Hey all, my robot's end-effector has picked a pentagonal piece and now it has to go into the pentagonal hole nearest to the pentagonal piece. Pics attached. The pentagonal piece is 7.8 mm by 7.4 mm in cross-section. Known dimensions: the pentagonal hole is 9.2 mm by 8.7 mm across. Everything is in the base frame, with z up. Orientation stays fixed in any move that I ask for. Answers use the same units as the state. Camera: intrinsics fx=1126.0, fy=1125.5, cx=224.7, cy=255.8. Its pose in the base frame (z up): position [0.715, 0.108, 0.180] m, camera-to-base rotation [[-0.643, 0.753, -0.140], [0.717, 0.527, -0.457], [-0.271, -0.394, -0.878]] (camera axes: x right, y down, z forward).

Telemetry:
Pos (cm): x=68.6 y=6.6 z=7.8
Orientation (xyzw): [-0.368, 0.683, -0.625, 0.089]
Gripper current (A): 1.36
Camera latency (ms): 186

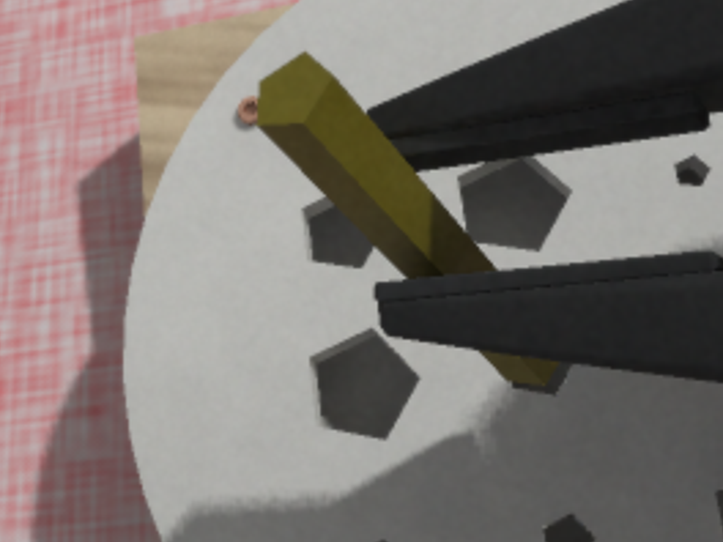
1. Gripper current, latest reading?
1.36 A

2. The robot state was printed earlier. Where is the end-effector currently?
x=68.6 y=6.6 z=7.8
